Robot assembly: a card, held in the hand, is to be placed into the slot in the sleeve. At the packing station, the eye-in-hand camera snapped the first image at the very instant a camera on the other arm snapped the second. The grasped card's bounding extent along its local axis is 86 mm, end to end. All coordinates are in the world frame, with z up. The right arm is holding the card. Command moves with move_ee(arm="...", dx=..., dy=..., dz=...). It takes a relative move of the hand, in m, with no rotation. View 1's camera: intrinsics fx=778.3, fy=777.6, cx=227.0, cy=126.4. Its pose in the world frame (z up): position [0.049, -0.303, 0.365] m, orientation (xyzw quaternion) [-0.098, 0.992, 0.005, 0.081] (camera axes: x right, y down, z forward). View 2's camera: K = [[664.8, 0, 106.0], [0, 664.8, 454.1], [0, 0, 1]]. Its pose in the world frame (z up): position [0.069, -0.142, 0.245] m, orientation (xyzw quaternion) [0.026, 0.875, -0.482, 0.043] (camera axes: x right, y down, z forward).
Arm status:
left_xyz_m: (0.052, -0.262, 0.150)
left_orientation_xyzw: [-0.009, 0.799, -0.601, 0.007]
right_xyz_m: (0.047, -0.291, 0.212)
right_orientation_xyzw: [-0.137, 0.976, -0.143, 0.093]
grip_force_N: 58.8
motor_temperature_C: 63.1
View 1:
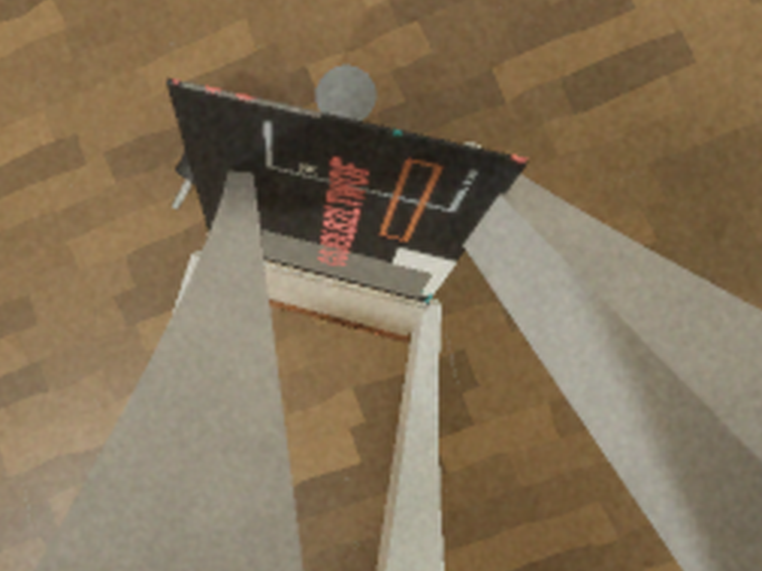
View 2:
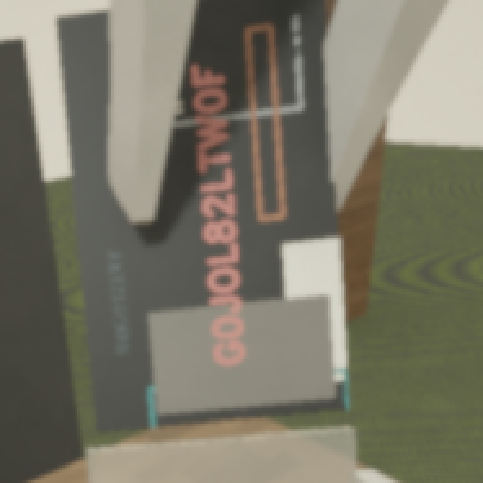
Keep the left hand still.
move_ee(arm="left", dx=0.000, dy=0.000, dz=0.000)

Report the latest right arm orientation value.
[-0.137, 0.976, -0.143, 0.093]
